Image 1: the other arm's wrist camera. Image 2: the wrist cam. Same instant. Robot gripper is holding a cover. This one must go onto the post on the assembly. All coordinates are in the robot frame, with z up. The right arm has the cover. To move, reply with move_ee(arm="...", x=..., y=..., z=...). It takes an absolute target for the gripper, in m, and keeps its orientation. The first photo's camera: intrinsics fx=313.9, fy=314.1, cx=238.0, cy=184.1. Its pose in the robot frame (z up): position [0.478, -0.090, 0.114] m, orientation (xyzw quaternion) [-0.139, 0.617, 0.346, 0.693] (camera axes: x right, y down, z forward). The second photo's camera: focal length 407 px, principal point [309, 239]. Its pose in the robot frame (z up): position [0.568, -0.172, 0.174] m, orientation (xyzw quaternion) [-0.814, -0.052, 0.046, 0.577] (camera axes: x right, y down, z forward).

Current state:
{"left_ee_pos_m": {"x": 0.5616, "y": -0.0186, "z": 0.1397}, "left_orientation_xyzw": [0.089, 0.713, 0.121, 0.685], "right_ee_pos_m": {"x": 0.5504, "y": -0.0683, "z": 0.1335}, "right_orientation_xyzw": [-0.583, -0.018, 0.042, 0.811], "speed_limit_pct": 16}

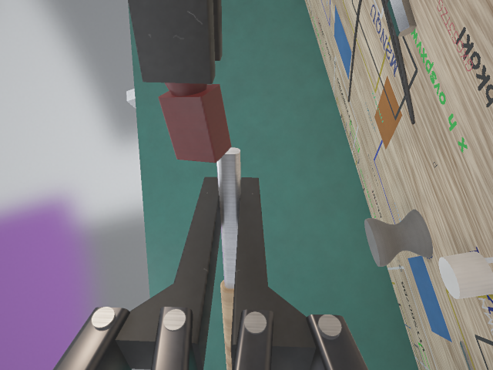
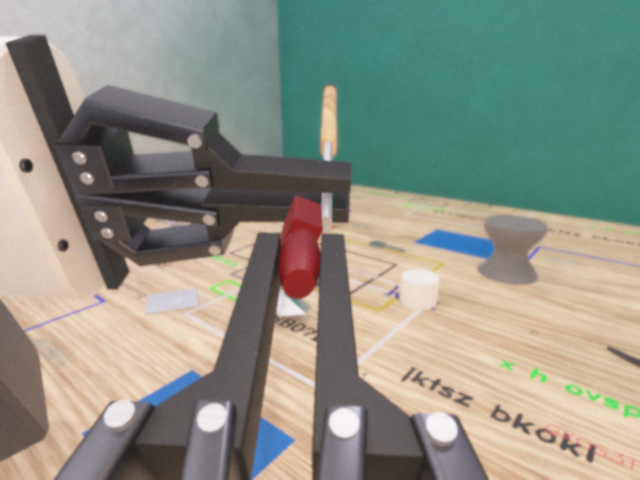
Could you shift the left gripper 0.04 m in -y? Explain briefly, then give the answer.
Now at {"x": 0.5616, "y": -0.0186, "z": 0.1397}
Move by {"x": 0.0000, "y": -0.0400, "z": 0.0000}
x: 0.5616 + 0.0000 = 0.5616
y: -0.0186 - 0.0400 = -0.0586
z: 0.1397 + 0.0000 = 0.1397
Answer: move_ee(arm="left", x=0.5616, y=-0.0586, z=0.1397)
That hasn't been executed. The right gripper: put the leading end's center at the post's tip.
move_ee(arm="right", x=0.5578, y=-0.0624, z=0.1290)
